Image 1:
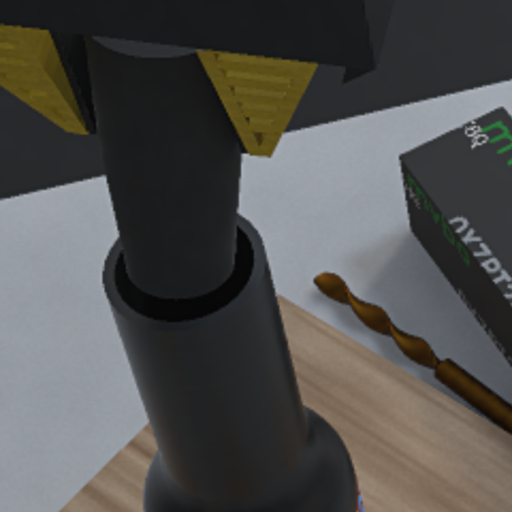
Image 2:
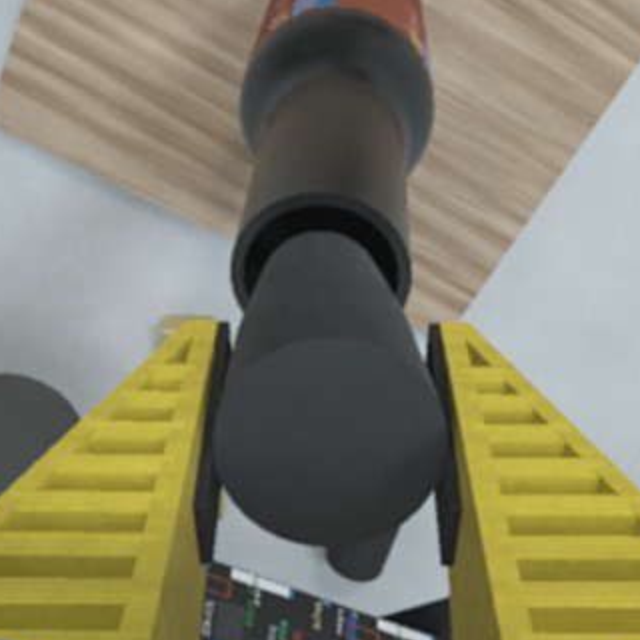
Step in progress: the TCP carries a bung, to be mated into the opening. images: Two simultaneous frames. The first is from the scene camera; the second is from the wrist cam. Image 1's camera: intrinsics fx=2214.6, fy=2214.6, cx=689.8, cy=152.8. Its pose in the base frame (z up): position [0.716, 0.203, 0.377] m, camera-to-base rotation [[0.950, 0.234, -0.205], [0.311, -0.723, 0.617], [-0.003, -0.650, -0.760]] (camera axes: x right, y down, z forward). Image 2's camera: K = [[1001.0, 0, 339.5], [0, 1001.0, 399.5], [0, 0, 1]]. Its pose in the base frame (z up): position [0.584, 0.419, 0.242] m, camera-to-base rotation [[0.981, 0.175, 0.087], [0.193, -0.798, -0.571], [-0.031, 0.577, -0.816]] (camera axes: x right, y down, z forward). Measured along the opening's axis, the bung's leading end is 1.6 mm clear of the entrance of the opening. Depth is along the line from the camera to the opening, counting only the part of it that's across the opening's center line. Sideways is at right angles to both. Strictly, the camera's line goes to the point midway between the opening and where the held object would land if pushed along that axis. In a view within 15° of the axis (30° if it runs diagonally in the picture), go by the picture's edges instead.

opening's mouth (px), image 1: (184, 265)
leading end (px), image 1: (180, 263)
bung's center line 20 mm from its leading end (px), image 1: (172, 151)
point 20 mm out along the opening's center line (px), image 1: (157, 173)
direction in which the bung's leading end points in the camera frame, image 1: [-0.09, 0.78, 0.62]
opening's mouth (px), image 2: (320, 277)
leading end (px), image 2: (320, 290)
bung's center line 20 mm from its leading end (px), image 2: (324, 349)
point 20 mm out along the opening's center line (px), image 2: (312, 366)
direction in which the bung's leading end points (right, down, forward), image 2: [-0.04, -0.41, 0.91]
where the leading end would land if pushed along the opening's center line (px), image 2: (320, 283)
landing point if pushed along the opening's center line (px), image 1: (182, 270)
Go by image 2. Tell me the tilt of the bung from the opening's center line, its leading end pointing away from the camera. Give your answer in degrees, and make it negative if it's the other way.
11
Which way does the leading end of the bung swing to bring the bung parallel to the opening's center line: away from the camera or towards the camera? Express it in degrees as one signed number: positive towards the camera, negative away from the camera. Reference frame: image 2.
11
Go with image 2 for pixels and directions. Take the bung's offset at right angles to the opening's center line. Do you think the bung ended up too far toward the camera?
No
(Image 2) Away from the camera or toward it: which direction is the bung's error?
Away from the camera.
